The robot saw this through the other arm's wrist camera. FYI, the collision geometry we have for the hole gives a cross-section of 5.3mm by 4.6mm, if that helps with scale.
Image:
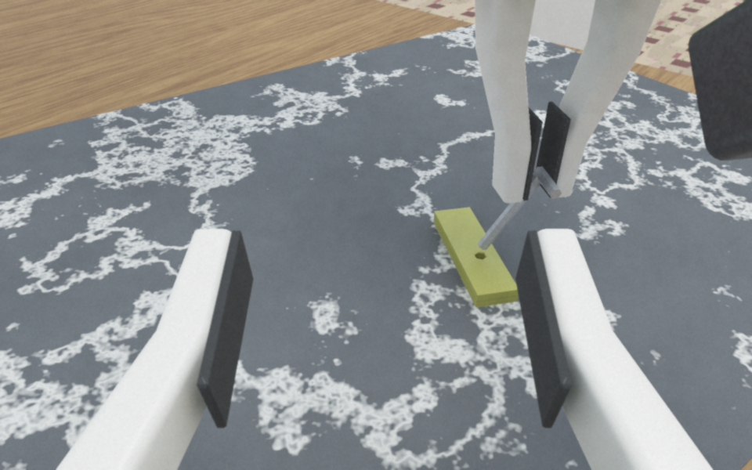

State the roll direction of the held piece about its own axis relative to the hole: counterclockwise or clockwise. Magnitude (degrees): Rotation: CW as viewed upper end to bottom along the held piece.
Hard to tell from this view: probably between 17.0 degrees clockwise and 19.0 degrees counterclockwise. A closer look or another angle would help.
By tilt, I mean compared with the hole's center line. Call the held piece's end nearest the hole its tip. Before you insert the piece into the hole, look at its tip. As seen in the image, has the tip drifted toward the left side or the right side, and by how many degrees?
The left side, 28.4 degrees
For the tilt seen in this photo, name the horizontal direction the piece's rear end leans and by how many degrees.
Right, 28.4°
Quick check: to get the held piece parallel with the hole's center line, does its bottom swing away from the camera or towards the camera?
away
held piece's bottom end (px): (481, 247)
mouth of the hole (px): (480, 255)
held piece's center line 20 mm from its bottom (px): (509, 213)
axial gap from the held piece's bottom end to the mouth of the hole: 5.2 mm
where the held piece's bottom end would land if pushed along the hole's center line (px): (480, 256)
